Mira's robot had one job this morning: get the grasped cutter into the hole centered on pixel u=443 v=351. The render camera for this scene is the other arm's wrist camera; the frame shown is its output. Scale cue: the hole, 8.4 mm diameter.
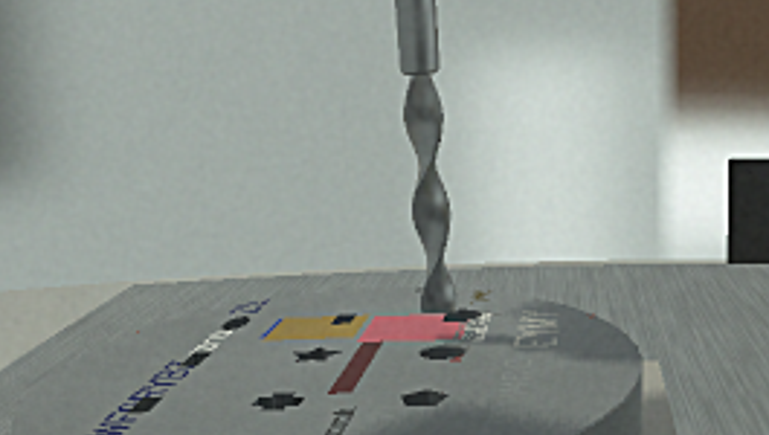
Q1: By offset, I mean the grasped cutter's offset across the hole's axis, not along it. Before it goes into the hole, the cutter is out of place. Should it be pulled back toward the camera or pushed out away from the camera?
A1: Pulled back

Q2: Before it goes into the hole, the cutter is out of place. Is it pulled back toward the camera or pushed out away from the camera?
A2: Pushed out

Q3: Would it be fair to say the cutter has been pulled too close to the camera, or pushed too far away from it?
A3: pushed

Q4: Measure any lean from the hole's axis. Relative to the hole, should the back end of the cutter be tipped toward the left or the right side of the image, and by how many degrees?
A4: Toward the right side, 2 degrees
